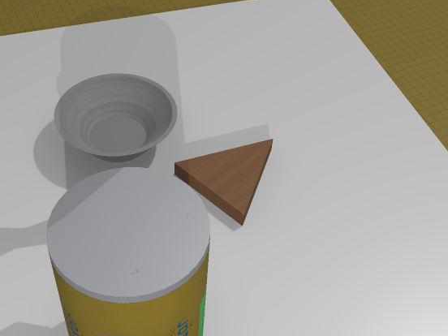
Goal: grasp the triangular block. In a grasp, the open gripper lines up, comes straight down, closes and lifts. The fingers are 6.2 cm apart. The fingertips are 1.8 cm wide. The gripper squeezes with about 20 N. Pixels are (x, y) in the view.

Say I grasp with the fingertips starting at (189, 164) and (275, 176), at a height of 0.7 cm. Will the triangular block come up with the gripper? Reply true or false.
false
